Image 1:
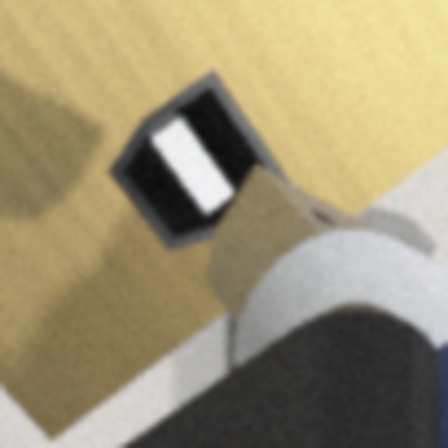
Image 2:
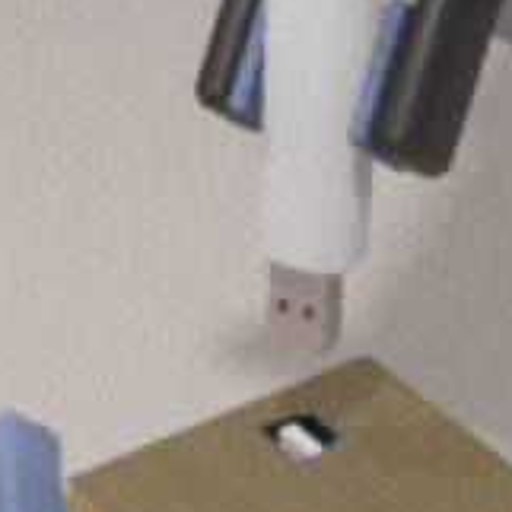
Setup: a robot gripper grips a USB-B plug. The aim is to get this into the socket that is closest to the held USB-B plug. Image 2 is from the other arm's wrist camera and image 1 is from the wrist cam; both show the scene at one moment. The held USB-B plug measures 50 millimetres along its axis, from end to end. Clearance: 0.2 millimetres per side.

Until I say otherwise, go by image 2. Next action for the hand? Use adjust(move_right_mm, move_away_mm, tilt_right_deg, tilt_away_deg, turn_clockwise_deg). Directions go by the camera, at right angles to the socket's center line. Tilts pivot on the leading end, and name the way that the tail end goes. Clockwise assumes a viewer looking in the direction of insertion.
adjust(-0.1, 0.0, 0, -4, 25)
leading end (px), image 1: [278, 246]
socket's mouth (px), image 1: [197, 170]
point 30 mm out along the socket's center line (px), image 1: [379, 339]
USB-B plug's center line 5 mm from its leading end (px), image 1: [308, 281]
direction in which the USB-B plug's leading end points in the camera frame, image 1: [-0.48, -0.43, 0.77]
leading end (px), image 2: [307, 336]
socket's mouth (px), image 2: [302, 434]
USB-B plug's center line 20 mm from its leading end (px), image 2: [315, 193]
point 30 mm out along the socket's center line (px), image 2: [311, 237]
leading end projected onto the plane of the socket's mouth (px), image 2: [302, 435]
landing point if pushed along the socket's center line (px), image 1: [196, 169]
